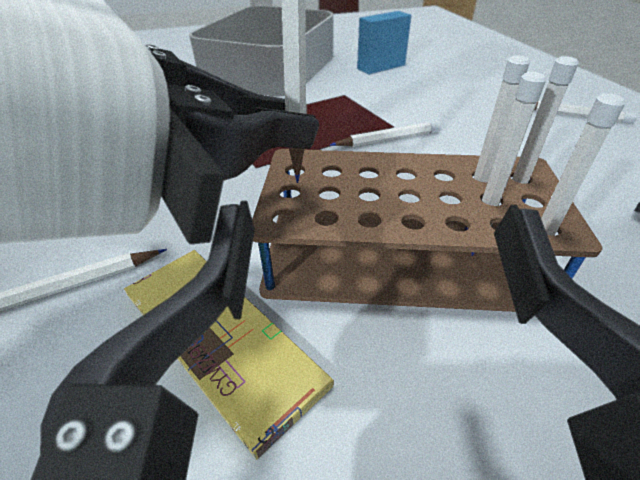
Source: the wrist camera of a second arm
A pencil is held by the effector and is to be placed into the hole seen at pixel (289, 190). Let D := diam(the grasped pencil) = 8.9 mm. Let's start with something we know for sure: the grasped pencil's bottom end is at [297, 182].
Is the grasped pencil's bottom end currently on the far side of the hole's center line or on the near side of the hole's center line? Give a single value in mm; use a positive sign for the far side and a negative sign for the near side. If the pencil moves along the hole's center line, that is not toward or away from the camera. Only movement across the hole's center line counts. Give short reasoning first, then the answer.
Leading end at [297, 182], hole at [289, 190]
Gap along the axis ≈ 9.1 mm
Pushed straight in, it lands at [298, 198]
Its miss has a component of 8.3 px to the near side
Scale that way ≈ 1.2 px/mm
Offset = 8.3 / 1.2 = 6.9 mm
=> -6.9

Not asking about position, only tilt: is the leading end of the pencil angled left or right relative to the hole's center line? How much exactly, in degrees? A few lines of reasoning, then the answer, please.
Leading end at [297, 182]
50 mm back along its center line: [294, 66]
If it were straight, that would be at [289, 72]
The difference has a component of 5.9 px right
At about 2.57 px/mm, that's 5.9 / 2.57 = 2.3 mm
Its top leans asin(2.3 / 50) = 3° that way, so its leading end points left
=> Left, 3°

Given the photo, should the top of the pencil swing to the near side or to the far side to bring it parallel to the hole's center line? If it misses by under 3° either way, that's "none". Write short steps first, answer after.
If it were straight, the pencil would be seen about 56° from end-on
It's seen about 67° from end-on
Its top leans 67 - 56 = 11° to the far side, so its leading end points to the near side
=> Near side

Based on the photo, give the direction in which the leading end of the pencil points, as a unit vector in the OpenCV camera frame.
[-0.02, 0.85, 0.53]

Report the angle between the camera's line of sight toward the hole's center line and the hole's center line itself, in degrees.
55°
